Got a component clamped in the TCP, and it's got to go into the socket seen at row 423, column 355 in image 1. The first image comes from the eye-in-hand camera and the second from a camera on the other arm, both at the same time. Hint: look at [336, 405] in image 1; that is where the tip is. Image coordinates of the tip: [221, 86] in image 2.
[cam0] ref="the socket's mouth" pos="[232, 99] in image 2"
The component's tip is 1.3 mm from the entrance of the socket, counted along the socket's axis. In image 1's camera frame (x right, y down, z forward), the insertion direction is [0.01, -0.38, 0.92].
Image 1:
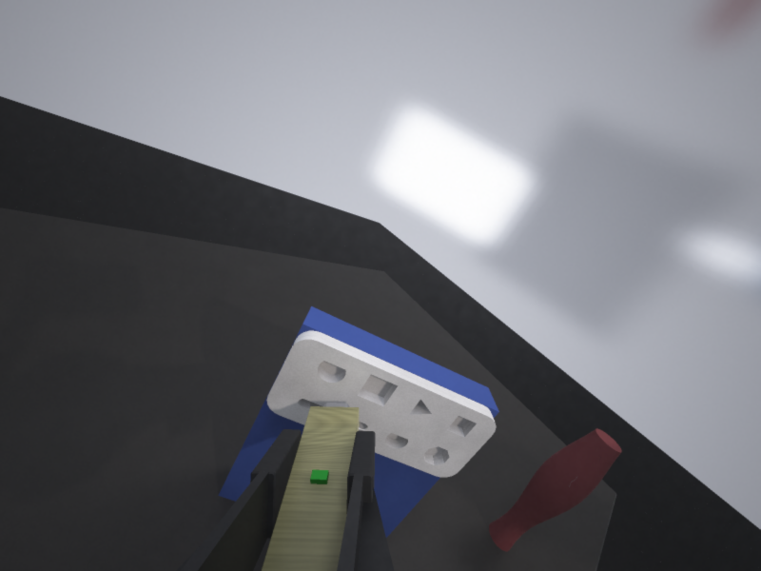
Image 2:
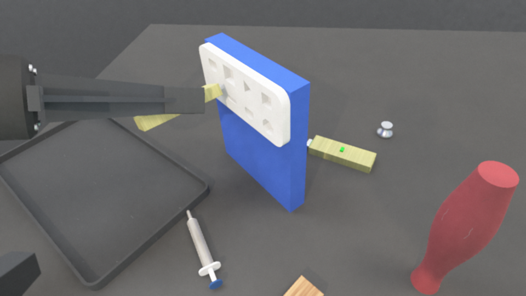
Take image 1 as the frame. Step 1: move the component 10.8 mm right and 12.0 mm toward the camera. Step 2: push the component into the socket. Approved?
No. That move goes the wrong way. Roll the component 27° clockwise, as seen from its rear end. Move the component 10.8 mm right and 12.0 mm away from the camera. Then slide it straight in.
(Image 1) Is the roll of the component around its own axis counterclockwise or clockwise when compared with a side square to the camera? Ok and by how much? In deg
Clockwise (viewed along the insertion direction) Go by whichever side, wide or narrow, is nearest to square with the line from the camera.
counterclockwise, 11°
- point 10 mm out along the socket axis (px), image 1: [353, 440]
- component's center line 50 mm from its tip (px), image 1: [316, 511]
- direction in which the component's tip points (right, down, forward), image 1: [0.01, -0.38, 0.92]
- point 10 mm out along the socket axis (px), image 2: [223, 104]
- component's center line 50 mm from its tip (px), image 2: [170, 109]
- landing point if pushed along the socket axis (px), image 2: [222, 85]
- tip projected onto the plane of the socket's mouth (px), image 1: [337, 403]
